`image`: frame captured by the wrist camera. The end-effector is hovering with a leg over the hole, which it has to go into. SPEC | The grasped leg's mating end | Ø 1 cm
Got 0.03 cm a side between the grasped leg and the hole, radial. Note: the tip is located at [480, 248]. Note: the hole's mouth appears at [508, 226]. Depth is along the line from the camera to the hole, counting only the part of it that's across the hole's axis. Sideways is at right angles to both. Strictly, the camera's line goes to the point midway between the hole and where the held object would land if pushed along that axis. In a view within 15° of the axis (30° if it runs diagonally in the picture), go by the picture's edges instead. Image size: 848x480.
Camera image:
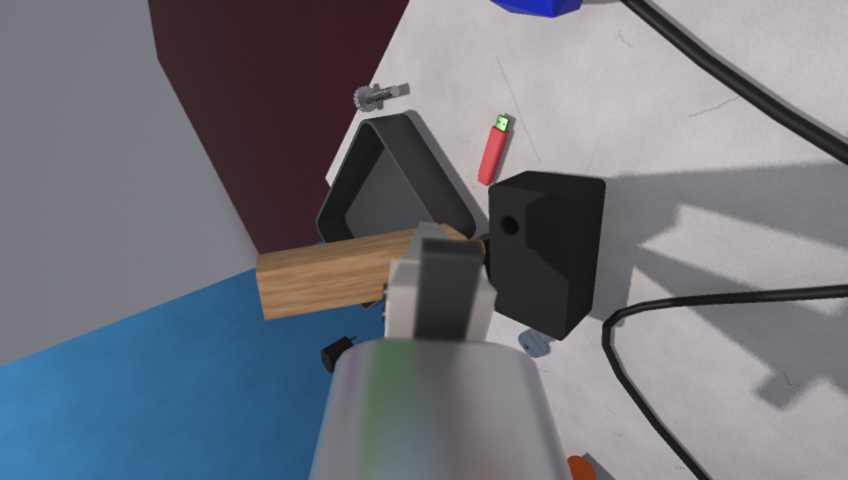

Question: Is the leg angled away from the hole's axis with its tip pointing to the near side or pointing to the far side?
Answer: near side
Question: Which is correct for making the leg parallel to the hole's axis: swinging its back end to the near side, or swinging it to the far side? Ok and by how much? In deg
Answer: near side, 13°
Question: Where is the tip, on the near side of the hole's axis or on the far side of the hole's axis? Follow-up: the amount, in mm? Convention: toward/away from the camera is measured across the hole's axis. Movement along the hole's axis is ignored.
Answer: near side, 4.8 mm
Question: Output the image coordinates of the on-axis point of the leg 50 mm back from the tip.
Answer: [375, 266]
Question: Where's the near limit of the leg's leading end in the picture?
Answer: [484, 245]
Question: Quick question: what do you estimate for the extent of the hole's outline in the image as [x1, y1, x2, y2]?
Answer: [500, 216, 517, 235]
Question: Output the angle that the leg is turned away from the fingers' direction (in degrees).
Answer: 69°
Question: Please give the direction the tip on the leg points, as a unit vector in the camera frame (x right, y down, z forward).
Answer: [0.93, -0.14, 0.35]
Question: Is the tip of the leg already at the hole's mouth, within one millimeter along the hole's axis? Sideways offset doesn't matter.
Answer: no
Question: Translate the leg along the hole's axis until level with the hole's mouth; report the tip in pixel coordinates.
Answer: [517, 227]
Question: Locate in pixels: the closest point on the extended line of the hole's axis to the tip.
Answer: [471, 247]
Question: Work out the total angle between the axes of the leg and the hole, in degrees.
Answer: 22°
